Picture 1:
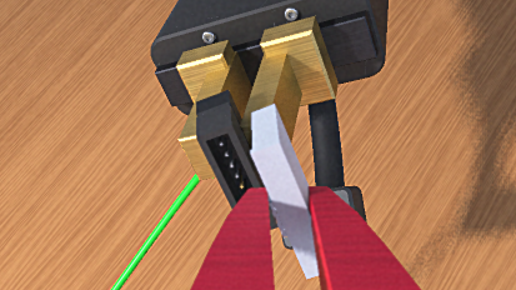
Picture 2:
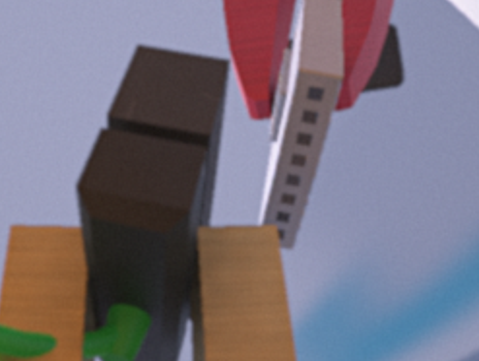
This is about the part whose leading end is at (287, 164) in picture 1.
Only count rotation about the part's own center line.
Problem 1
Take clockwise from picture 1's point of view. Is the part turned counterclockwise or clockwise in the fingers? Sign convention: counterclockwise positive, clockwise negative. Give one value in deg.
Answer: +21

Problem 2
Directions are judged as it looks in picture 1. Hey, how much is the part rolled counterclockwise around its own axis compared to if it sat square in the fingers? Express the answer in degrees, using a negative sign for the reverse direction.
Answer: +21

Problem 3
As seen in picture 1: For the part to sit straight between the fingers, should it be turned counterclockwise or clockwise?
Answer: Clockwise

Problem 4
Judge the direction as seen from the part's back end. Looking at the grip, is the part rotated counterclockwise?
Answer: Yes
